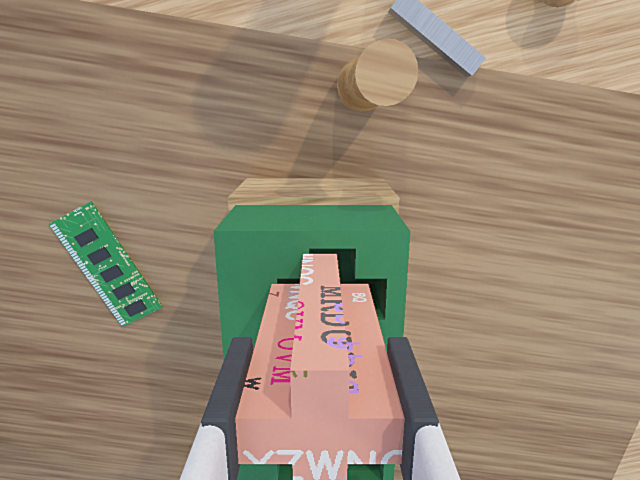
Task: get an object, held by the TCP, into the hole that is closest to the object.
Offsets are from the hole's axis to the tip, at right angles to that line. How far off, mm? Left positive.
5 mm
